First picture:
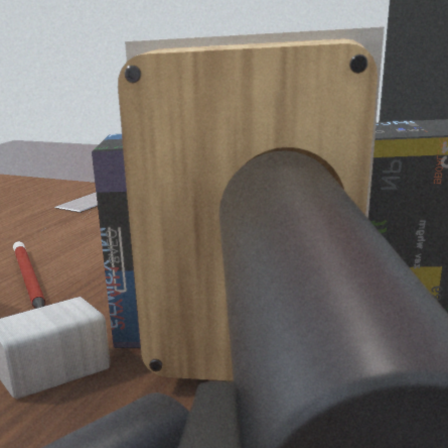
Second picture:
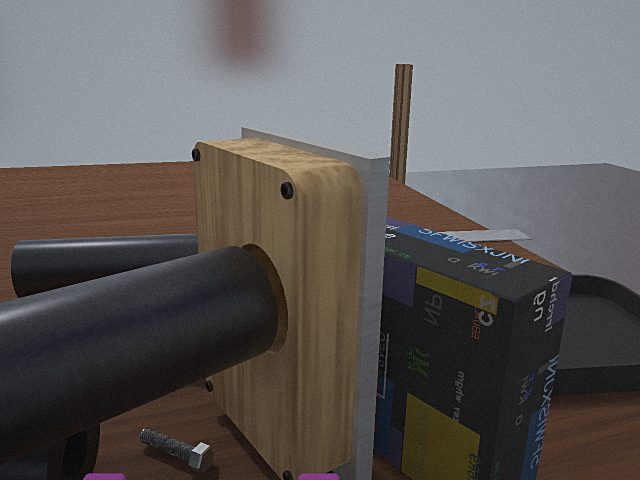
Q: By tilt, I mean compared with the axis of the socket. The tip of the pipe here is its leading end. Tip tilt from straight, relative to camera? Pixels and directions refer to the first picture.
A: 2° away from the camera.

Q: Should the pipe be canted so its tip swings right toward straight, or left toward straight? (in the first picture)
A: Right

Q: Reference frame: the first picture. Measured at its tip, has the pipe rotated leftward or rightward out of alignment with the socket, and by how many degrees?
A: Leftward, 9°

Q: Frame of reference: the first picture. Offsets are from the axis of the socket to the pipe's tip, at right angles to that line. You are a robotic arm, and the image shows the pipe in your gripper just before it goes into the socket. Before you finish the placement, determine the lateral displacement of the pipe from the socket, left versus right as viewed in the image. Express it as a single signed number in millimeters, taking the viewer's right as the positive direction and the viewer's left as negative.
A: -1 mm

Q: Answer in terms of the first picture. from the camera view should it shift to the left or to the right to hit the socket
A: to the right

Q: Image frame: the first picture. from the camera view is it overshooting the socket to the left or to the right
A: to the left
